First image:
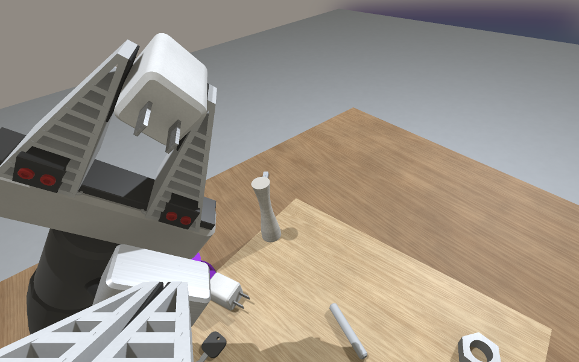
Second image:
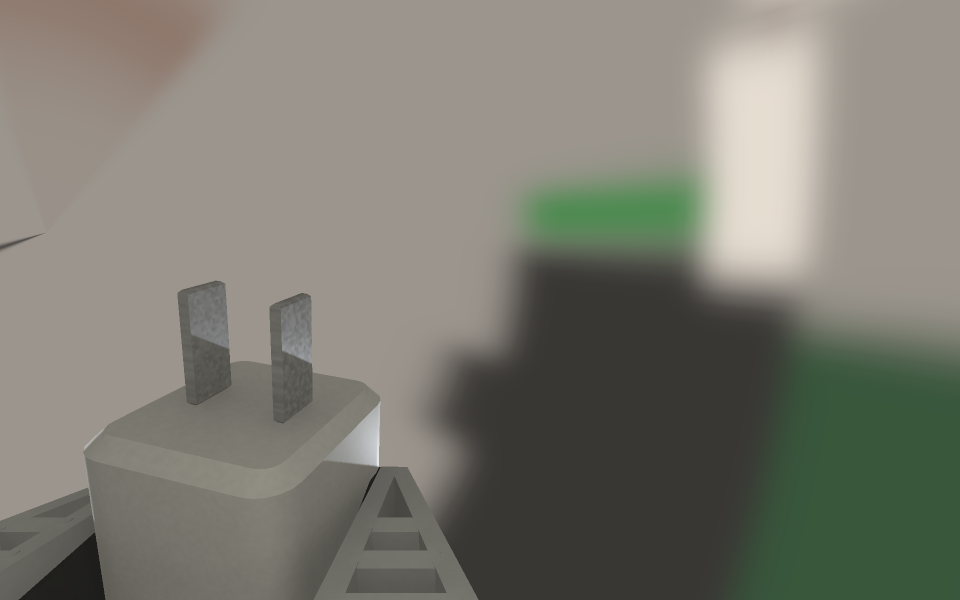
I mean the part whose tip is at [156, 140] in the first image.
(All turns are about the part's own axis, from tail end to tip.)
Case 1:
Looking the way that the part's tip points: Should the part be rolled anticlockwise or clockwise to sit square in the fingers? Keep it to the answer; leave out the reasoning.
clockwise
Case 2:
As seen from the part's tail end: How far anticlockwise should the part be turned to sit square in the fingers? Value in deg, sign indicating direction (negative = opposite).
-13.7
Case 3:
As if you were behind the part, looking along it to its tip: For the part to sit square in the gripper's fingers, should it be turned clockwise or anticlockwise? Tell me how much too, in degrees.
clockwise, 13.7°
